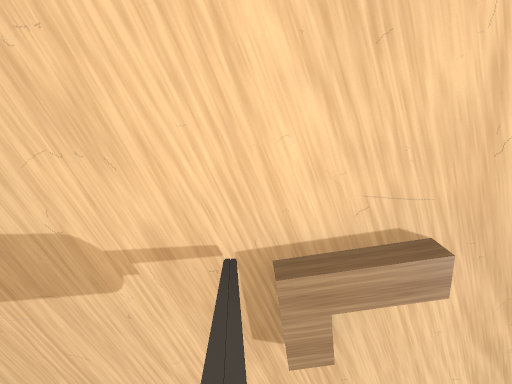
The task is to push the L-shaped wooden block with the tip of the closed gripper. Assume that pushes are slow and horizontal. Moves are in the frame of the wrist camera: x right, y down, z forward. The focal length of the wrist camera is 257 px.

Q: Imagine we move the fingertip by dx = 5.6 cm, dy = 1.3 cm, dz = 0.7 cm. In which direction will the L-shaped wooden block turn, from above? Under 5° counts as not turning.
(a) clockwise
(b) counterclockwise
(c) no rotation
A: a

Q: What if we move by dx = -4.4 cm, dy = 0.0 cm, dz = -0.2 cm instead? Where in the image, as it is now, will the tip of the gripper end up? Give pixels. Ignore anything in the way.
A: (146, 262)
